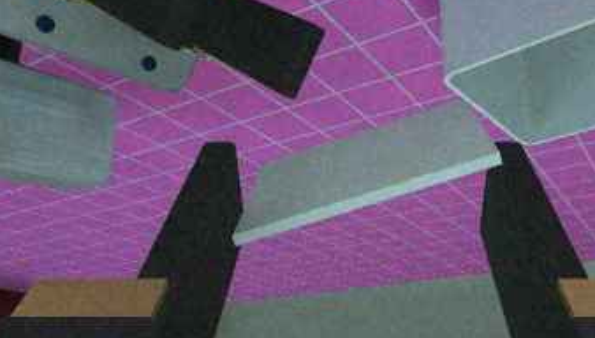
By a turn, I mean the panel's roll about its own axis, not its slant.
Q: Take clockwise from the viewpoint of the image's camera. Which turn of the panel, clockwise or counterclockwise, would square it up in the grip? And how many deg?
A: Clockwise, 19 degrees

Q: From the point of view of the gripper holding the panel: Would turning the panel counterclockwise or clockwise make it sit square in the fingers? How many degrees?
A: Clockwise, 19 degrees

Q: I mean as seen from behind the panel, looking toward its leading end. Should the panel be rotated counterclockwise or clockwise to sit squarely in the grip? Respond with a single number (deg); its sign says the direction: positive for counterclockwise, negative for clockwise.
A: -19
